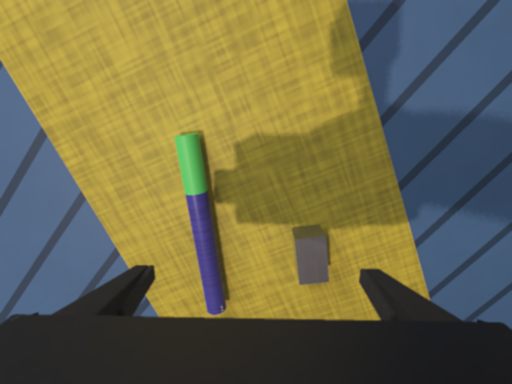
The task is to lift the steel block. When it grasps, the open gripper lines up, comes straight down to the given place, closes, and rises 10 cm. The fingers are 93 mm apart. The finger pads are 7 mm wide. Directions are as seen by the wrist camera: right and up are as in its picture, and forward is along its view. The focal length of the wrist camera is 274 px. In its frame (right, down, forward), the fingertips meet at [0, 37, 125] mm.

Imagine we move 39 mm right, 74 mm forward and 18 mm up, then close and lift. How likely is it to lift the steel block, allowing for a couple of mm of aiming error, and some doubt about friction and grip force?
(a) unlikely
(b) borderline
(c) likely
a
